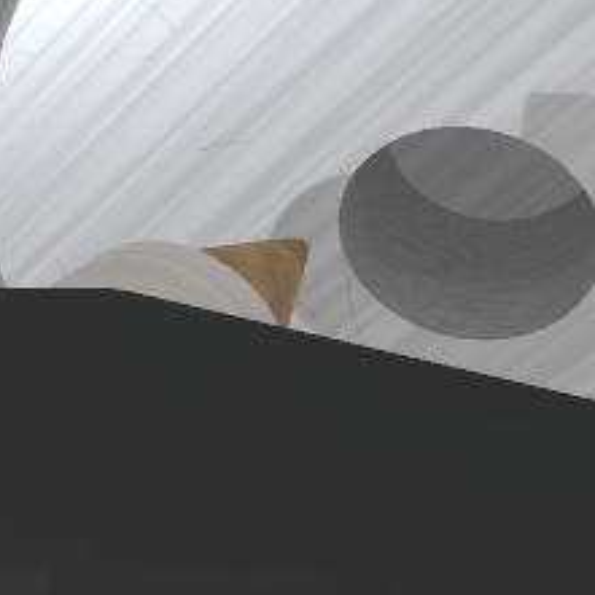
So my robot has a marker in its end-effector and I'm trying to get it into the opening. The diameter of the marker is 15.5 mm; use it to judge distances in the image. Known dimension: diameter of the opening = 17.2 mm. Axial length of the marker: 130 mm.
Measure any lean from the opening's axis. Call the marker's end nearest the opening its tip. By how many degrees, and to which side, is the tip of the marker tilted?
9° to the right
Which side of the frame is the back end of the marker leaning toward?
Left
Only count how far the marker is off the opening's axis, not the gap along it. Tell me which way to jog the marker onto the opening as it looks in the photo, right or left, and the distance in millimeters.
Right, 10.1 millimeters
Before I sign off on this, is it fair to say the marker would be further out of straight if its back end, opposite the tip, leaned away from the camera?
Yes
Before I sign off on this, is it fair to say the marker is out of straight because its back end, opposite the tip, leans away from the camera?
Yes
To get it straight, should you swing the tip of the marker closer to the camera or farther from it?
farther
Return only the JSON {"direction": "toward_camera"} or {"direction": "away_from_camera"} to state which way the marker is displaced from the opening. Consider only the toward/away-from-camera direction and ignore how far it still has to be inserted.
{"direction": "away_from_camera"}
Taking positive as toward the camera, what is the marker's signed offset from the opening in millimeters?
-5.4 mm
